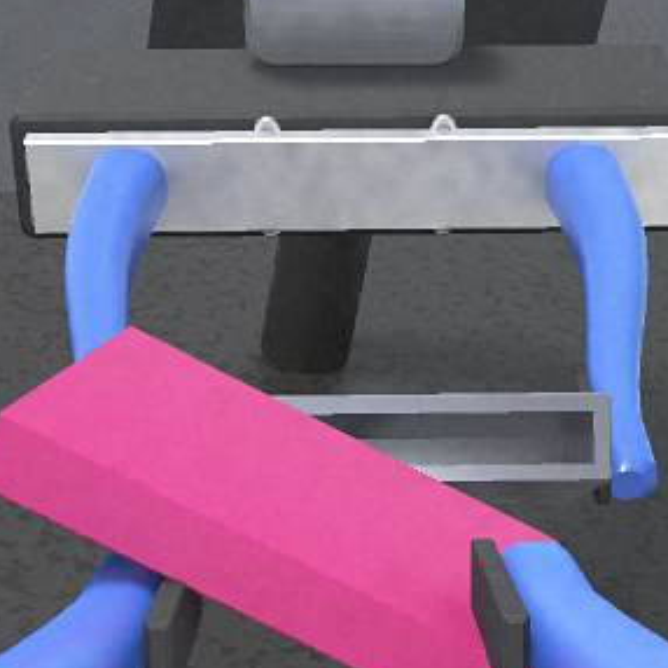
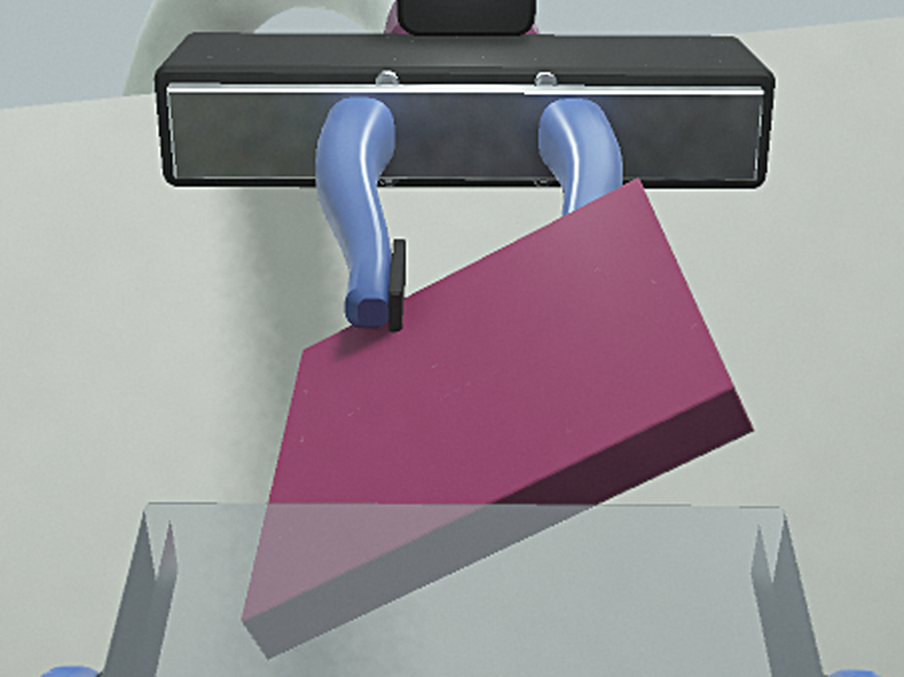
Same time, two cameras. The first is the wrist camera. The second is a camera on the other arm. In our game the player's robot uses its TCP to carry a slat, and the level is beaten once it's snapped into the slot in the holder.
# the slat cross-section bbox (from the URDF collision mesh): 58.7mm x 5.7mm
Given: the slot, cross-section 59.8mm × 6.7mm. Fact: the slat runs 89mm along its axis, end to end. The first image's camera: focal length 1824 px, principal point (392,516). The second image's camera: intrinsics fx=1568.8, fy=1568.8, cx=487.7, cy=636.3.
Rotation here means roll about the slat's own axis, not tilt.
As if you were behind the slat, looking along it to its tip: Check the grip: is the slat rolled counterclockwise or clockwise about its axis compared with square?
Clockwise
